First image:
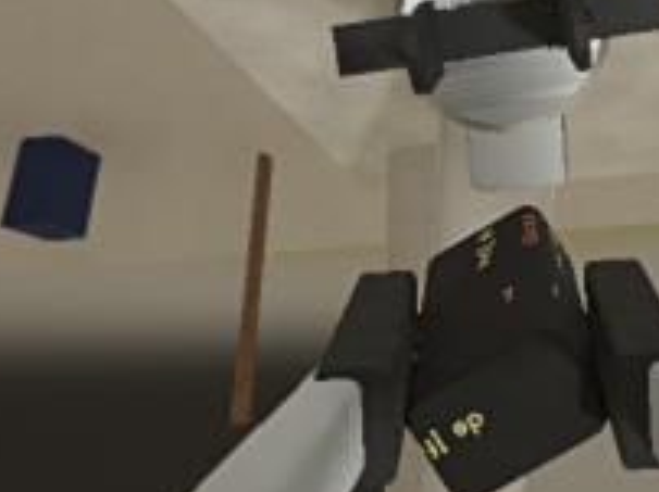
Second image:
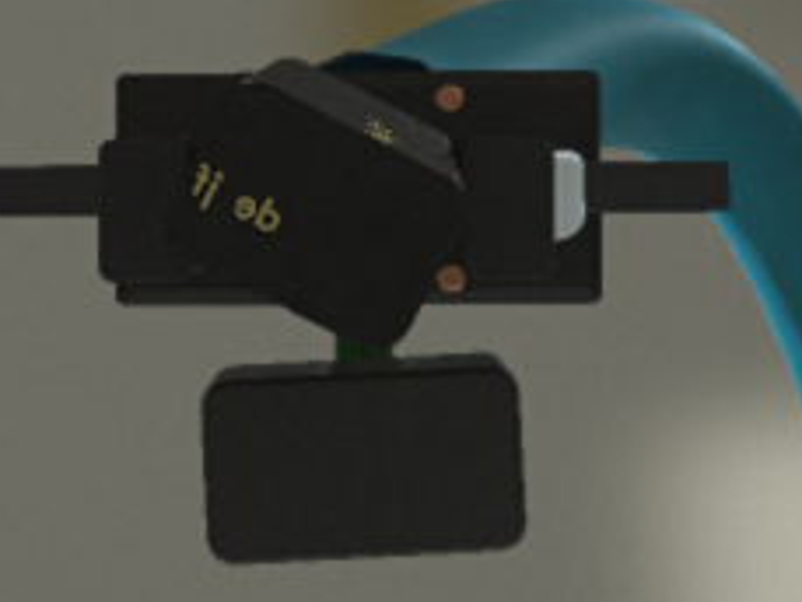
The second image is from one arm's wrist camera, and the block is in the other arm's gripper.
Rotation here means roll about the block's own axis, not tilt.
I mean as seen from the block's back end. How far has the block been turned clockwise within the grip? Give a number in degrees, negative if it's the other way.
-28.0
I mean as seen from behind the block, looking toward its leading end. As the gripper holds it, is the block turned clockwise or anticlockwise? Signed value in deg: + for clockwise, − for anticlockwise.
-28.0
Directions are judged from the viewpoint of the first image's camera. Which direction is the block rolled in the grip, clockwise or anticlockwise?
anticlockwise
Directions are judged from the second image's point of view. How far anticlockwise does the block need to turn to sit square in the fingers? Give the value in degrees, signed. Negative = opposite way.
28.0
